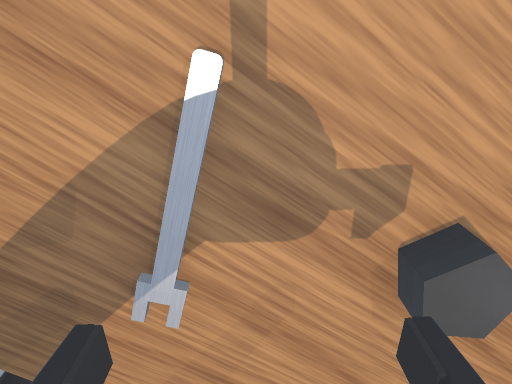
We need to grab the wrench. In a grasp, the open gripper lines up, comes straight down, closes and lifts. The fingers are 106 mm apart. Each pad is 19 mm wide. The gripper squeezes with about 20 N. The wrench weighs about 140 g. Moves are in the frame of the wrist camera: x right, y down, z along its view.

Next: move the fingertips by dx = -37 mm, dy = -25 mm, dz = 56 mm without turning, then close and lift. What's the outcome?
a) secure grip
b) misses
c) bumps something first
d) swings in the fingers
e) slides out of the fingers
a
